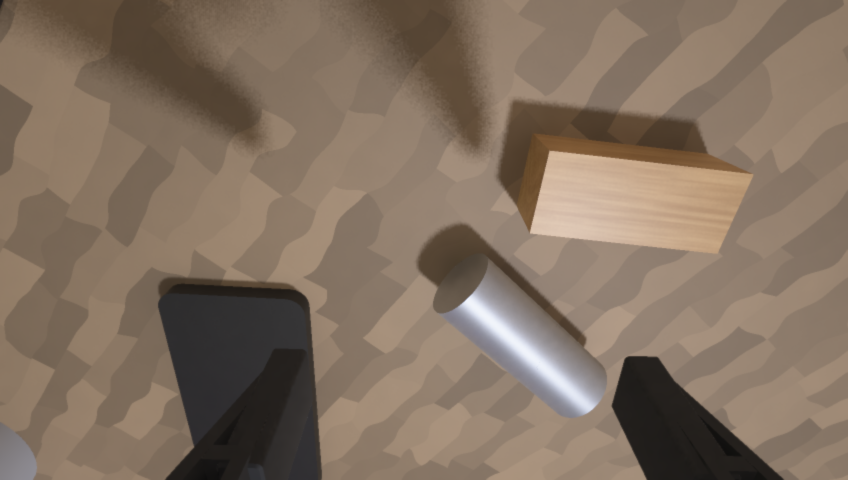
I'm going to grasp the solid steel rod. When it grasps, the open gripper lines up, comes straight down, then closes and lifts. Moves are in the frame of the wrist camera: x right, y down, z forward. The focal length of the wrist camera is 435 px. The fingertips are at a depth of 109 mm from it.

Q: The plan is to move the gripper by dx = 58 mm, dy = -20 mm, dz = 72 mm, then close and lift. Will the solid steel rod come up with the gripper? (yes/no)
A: no

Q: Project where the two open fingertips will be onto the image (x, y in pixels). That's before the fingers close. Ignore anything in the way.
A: (495, 274) and (680, 278)

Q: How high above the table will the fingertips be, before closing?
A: 18 mm

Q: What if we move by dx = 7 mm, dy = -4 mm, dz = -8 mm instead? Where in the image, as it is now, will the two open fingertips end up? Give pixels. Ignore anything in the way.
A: (332, 367) and (663, 374)

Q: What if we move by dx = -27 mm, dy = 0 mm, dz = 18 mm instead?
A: (233, 356) and (497, 362)

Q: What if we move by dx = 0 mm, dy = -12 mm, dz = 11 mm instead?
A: (320, 321) and (599, 326)
